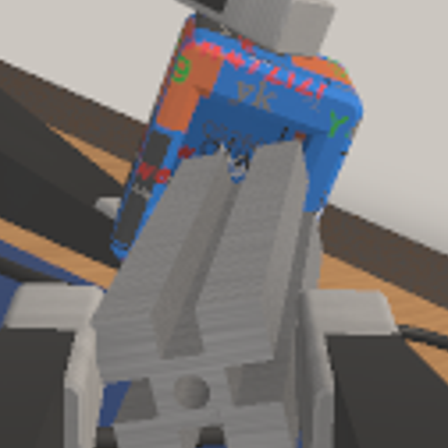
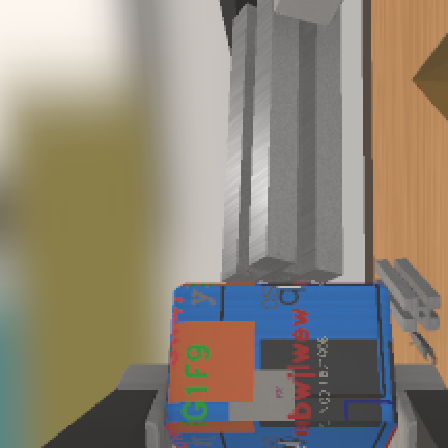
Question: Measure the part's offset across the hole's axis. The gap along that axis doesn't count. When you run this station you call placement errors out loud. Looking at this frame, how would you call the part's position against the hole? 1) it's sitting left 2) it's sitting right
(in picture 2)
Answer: 2
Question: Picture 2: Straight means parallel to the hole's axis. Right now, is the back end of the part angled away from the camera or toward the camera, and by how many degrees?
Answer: Toward the camera, 8 degrees
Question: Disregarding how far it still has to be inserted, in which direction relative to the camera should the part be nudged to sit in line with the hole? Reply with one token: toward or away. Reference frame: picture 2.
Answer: toward
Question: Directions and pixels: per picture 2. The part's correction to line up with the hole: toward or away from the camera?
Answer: Toward
